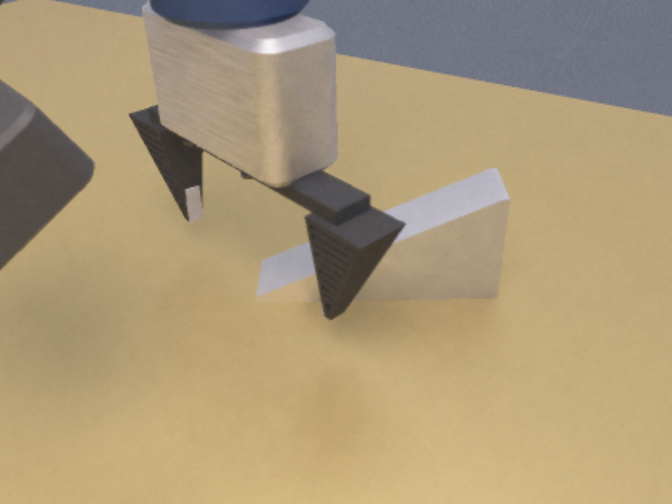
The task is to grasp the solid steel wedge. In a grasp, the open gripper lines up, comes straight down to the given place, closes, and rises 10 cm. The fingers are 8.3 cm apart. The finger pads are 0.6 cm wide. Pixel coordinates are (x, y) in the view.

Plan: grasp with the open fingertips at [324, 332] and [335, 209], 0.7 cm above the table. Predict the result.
It's held firmly, and lifts cleanly.
